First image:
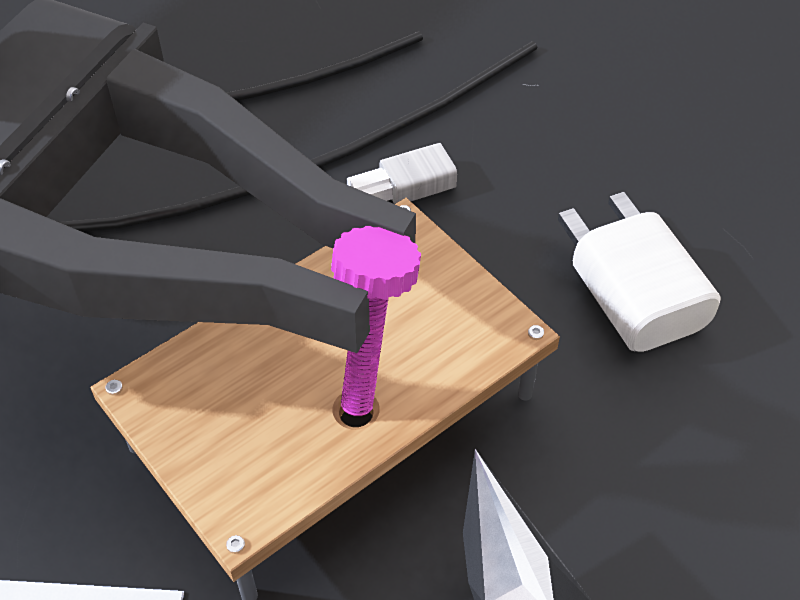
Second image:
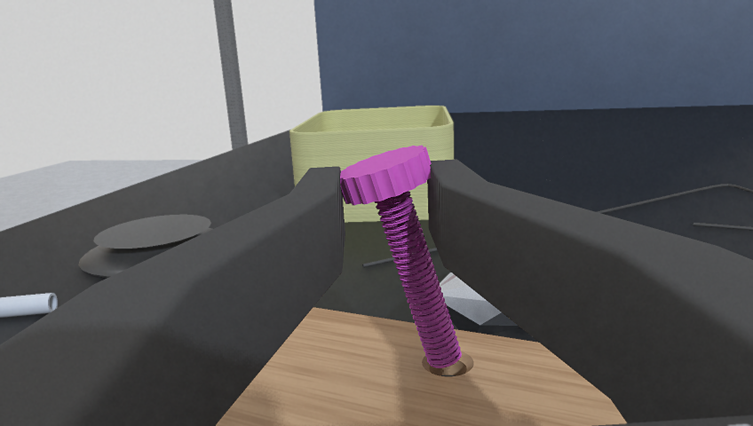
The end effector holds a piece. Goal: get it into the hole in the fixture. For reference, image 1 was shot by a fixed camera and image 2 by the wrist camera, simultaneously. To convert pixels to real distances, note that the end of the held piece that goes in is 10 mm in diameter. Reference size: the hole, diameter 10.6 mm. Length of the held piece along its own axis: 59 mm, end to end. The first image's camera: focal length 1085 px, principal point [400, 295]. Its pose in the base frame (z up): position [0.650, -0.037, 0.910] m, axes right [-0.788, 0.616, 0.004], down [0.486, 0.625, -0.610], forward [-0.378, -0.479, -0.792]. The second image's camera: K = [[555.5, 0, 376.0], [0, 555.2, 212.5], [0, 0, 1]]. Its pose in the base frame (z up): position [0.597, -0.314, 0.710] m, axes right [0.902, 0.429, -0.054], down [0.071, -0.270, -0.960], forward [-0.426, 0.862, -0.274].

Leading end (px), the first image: [356, 405]
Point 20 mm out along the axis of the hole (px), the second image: [446, 296]
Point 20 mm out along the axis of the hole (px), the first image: [354, 373]
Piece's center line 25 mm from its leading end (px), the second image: [419, 279]
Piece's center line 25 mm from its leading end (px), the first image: [364, 344]
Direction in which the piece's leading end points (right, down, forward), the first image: [-0.12, 0.77, 0.62]
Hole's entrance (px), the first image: [356, 409]

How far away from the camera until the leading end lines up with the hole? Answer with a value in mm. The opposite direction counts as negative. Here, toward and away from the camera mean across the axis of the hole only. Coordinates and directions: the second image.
0.2
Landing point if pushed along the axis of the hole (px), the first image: [356, 407]
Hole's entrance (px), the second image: [447, 362]
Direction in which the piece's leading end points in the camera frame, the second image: [0.31, 0.91, 0.26]
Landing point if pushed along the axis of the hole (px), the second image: [445, 362]

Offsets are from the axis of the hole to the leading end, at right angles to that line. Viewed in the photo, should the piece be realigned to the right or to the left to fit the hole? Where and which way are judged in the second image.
Right

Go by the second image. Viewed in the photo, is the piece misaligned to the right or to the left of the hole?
Left
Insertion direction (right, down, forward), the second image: [0.05, 0.96, 0.27]
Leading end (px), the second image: [445, 358]

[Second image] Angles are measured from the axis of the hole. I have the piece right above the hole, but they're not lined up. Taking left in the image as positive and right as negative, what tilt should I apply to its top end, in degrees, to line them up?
-15°

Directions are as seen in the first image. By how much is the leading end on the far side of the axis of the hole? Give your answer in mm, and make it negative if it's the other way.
0.7

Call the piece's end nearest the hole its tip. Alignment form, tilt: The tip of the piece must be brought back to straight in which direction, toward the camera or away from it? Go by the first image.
The tip must be brought back 13° away from the camera.

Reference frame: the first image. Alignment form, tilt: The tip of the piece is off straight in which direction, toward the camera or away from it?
The tip is off straight by 13° toward the camera.
